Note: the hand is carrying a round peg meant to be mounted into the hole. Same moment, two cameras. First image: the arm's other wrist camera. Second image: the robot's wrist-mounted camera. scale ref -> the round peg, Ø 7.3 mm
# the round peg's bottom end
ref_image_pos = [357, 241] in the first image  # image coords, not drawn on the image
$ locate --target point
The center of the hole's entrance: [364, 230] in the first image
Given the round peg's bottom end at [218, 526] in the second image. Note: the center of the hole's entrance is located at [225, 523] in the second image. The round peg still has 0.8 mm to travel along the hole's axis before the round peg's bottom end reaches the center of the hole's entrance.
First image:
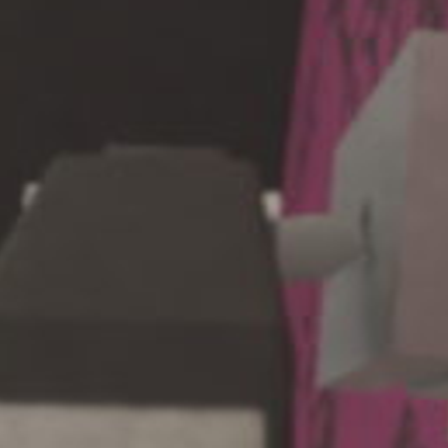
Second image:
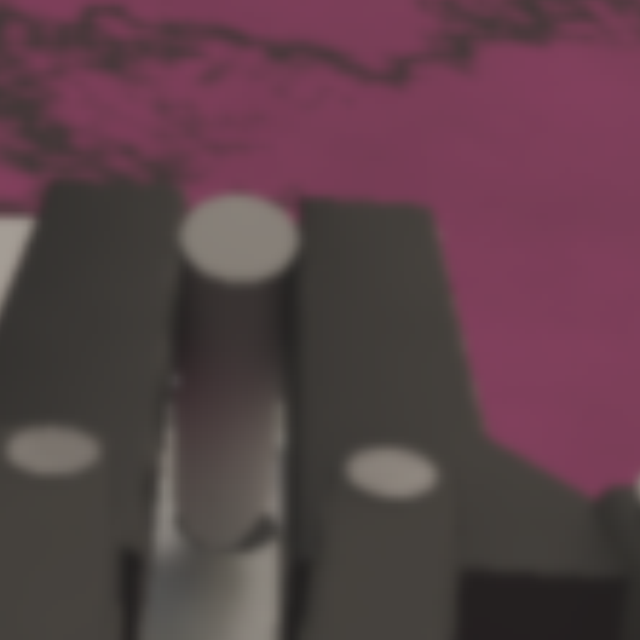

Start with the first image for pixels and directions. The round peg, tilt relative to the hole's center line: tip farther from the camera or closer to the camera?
Farther
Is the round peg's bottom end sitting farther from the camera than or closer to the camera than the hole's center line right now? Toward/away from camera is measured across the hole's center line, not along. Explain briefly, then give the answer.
The first image: tip at [357, 241], hole at [364, 230]
The second image: tip at [218, 526], hole at [225, 523]
Let g be the gap along the axis, d the offset away from the first image's camera, and s the offset downward in the first image
s ≈ 1.3 mm
In the first image it looks 0.6 mm out along the axis: 0.99 g + 0.14 d = 0.6
In the second image it looks -0.5 mm across the axis (right is positive): -0.47 d - 0.88 s = -0.5
Solving: g = 0.8 mm, d = -1.4 mm
=> Closer
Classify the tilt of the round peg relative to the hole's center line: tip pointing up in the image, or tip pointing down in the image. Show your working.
Tip at [357, 241]
10 mm back along its center line: [277, 252]
If it were straight, that would be at [270, 232]
The difference has a component of 19.3 px down in the image
At about 8.86 px/mm, that's 19.3 / 8.86 = 2.2 mm
Its back end leans asin(2.2 / 10) = 13° that way, so its tip points up in the image
=> Up
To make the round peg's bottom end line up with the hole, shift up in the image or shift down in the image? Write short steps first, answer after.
Tip at [357, 241], hole at [364, 230]
Gap along the axis ≈ 0.8 mm
Pushed straight in, it lands at [364, 241]
Its miss has a component of 11.1 px down in the image
Scale that way ≈ 8.71 px/mm
Offset = 11.1 / 8.71 = 1.3 mm
=> Up
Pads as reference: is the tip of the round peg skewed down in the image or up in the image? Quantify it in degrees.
0 deg
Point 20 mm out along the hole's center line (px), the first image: [191, 213]
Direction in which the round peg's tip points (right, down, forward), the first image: [0.92, -0.11, 0.37]
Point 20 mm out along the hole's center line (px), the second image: [264, 280]
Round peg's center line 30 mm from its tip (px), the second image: [238, 243]
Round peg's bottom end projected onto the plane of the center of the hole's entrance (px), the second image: [216, 536]
